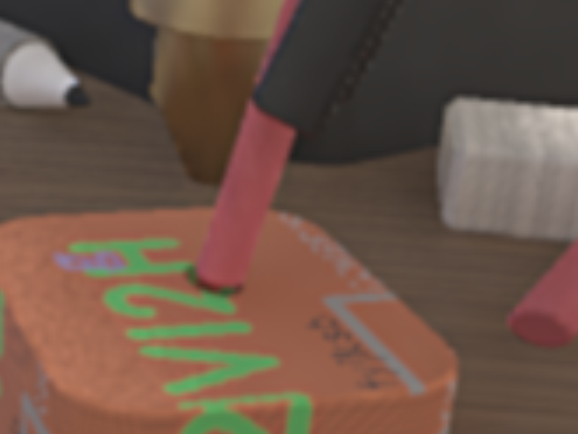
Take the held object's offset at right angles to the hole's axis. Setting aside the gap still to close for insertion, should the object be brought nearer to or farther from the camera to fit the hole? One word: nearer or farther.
farther

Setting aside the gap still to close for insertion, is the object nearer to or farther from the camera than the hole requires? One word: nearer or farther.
nearer

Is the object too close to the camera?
Yes.

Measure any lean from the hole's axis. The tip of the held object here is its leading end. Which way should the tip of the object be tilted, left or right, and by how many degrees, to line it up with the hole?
Right, 12 degrees

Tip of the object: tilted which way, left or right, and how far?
12° to the left

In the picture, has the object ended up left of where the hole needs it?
No

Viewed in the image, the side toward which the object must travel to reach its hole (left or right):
Left

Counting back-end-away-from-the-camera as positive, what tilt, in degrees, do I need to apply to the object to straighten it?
-10 degrees
